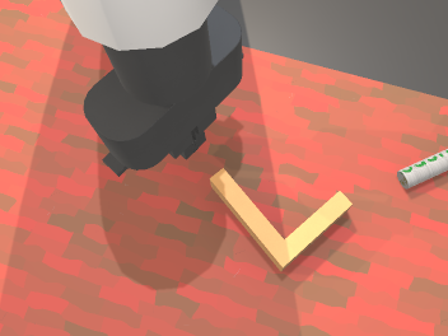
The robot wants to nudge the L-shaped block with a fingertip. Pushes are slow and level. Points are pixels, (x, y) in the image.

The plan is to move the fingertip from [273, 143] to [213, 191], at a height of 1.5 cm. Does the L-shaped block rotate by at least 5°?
Yes.
